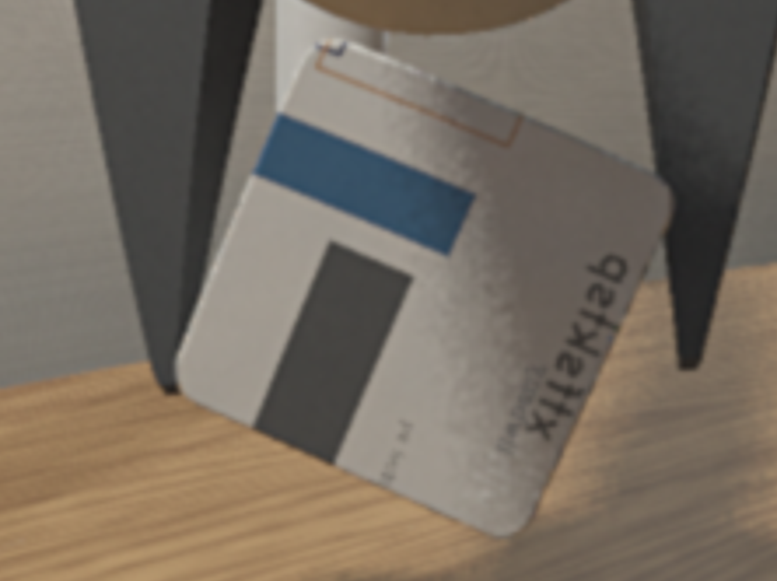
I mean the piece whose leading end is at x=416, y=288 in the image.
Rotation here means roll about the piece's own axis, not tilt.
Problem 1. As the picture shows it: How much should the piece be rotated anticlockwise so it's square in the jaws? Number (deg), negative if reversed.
27

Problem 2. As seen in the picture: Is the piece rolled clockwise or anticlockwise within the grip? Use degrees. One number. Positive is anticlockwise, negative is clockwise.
-27

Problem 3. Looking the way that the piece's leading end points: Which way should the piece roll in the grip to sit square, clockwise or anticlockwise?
clockwise
